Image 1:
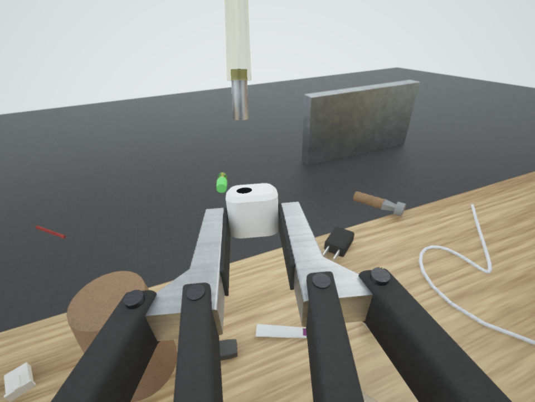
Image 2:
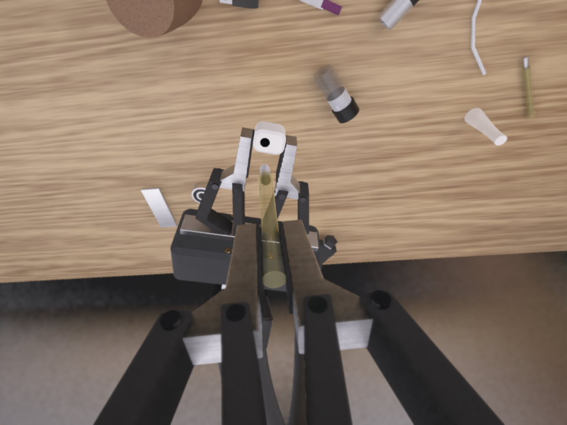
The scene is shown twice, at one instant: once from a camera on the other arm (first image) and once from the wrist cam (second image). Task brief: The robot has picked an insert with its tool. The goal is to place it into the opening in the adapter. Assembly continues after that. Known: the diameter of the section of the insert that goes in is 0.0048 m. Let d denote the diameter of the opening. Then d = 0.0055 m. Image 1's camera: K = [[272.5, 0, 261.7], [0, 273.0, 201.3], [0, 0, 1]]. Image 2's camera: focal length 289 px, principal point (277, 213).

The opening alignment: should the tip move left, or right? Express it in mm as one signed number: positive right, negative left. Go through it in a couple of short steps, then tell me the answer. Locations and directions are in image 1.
Tip at (240, 119), opening at (244, 190)
Gap along the axis ≈ 25.7 mm
Pushed straight in, it lands at (247, 194)
Its miss has a component of 2.6 px right
Scale that way ≈ 2.78 px/mm
Offset = 2.6 / 2.78 = 0.9 mm
Answer: -0.9
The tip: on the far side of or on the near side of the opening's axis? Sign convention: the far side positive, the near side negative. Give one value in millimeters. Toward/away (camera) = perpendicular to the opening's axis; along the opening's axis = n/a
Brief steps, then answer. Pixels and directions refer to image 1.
Image 1: tip at (240, 119), opening at (244, 190)
Image 2: tip at (264, 168), opening at (264, 142)
Let g be the gap along the axis, d the offset away from image 1's camera, and s the offset to the right in image 1
s ≈ 0.9 mm
In image 1 it looks 22.2 mm out along the axis: 0.92 g + 0.39 d = 22.2
In image 2 it looks 13.0 mm out along the axis: 0.37 g - 0.93 d + 0.07 s = 13.0
Solving: g = 25.7 mm, d = -3.7 mm
Answer: -3.7
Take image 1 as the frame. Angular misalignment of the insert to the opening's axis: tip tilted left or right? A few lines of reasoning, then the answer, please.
Tip at (240, 119)
20 mm back along its center line: (238, 46)
If it were straight, that would be at (234, 46)
The difference has a component of 3.8 px right
At about 3.53 px/mm, that's 3.8 / 3.53 = 1.1 mm
Its back end leans asin(1.1 / 20) = 3° that way, so its tip points left
Answer: left
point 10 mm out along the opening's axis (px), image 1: (241, 164)
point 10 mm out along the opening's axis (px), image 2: (264, 149)
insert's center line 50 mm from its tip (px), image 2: (269, 224)
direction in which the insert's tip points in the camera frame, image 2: [-0.07, -0.55, 0.83]
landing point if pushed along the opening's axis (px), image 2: (265, 148)
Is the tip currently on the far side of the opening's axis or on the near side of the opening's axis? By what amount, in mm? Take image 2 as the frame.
far side, 3.8 mm
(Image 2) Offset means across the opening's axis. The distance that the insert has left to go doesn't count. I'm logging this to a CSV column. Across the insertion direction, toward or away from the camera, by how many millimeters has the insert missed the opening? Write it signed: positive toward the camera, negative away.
-3.8
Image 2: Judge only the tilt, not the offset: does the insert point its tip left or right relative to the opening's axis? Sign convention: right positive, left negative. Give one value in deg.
-3
